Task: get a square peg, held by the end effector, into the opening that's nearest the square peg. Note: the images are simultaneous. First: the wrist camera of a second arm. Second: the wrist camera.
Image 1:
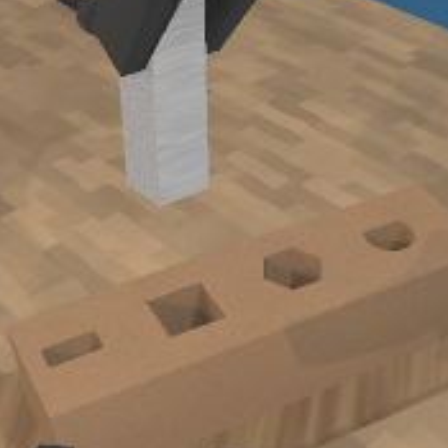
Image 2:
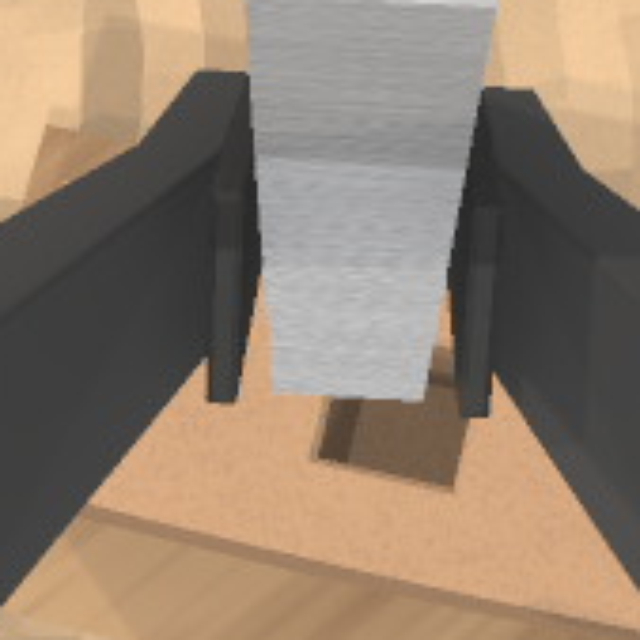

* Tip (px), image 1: (167,186)
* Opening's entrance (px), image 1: (186,306)
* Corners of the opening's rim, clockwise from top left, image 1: (147,298), (200,279), (226,314), (171,334)
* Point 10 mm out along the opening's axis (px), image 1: (184,281)
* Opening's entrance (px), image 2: (400,405)
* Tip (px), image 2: (351,326)
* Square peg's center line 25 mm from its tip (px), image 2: (355,246)
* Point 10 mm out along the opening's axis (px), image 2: (394,391)
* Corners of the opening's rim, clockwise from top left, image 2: (349,324), (483,353), (453,487), (316,456)
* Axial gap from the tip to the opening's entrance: 4.44 cm
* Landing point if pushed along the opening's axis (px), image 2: (383,399)
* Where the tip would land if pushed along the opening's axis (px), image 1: (179,308)

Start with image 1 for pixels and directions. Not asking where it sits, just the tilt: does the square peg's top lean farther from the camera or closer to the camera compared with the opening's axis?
Farther

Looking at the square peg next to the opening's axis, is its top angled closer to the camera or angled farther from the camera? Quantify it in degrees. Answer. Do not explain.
8° farther

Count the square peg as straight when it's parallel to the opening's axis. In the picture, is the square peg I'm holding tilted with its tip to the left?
Yes

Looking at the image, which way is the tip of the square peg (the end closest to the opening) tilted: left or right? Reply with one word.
left

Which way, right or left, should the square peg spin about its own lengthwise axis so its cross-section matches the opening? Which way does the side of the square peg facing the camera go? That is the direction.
Left

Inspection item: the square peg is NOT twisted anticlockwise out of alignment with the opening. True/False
False

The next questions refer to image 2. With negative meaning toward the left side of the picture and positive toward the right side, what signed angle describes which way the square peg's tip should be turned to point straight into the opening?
+6°
